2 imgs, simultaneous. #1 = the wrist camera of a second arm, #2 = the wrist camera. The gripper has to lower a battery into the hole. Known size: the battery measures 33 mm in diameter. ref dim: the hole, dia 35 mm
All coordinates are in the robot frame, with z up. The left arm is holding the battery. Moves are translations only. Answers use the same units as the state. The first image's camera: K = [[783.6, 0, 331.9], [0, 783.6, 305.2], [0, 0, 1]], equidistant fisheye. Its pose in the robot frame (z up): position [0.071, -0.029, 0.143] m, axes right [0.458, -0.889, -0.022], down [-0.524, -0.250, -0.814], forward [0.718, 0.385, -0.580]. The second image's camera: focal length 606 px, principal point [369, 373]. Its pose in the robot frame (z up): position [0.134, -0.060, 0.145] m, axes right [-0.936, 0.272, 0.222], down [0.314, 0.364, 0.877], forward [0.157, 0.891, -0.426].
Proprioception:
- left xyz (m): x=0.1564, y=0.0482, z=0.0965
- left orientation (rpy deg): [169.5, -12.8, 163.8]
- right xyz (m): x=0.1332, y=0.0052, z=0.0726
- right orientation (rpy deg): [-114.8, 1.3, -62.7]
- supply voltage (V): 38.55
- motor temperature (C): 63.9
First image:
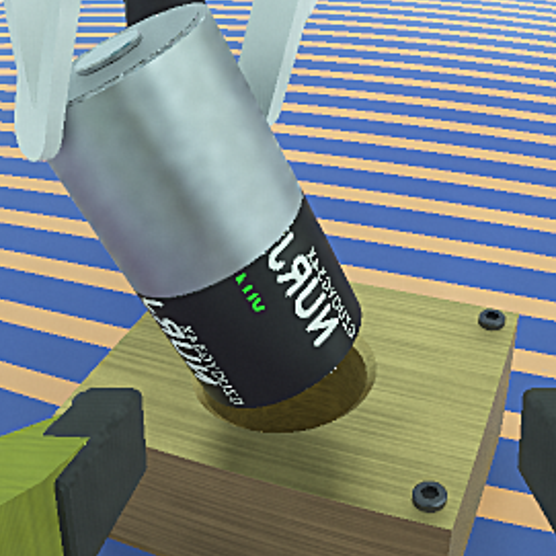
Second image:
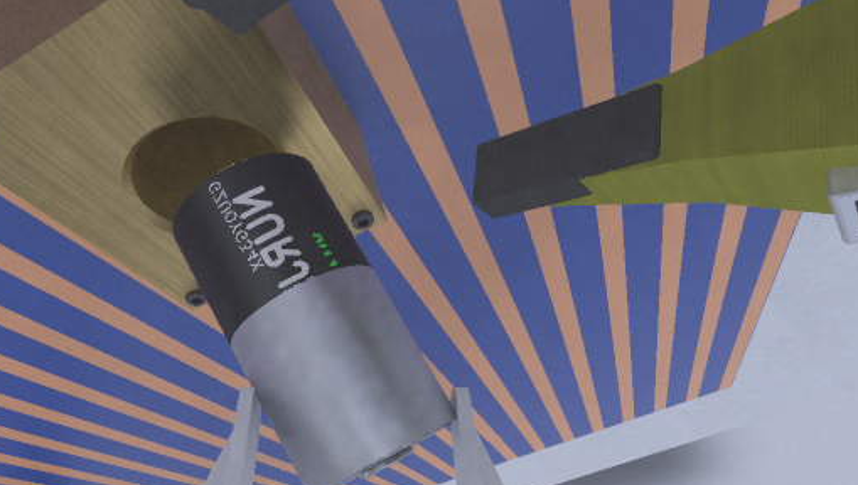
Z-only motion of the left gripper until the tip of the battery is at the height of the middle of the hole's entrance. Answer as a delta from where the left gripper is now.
x=0.0000, y=0.0000, z=-0.0155
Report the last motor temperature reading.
63.9 C
